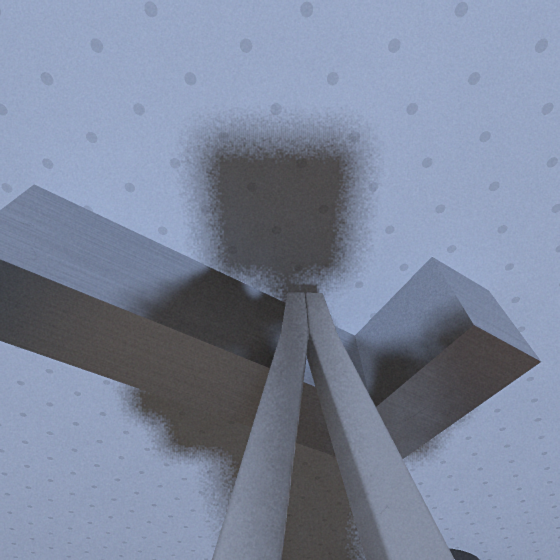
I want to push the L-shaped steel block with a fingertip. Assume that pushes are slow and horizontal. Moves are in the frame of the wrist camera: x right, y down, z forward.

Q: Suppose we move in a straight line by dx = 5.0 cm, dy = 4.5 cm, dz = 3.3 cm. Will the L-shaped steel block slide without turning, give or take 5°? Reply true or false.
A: false

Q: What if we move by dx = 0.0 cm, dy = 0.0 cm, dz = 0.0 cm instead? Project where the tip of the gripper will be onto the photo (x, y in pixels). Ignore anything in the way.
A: (304, 305)
